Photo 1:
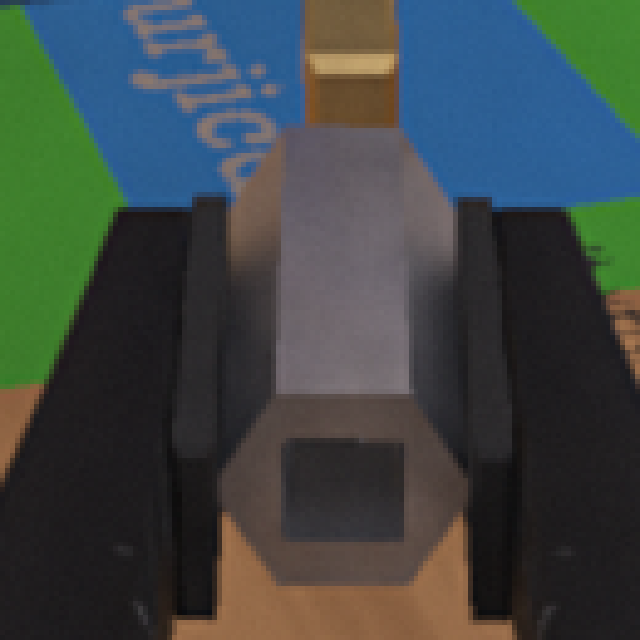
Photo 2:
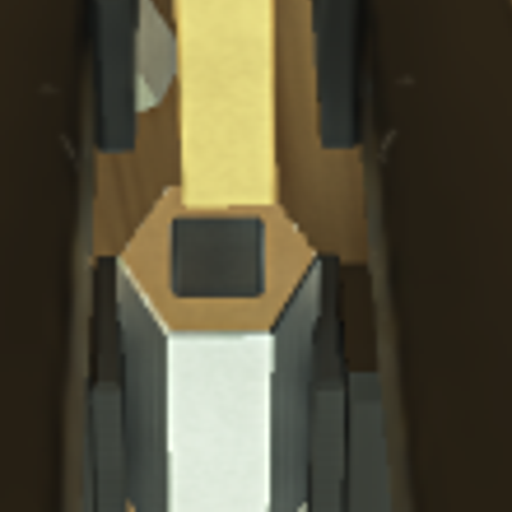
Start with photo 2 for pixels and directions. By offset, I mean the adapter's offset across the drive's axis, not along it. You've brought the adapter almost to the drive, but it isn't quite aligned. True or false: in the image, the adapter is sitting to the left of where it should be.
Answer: True
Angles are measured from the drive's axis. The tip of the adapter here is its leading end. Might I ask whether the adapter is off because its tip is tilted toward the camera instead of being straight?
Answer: No
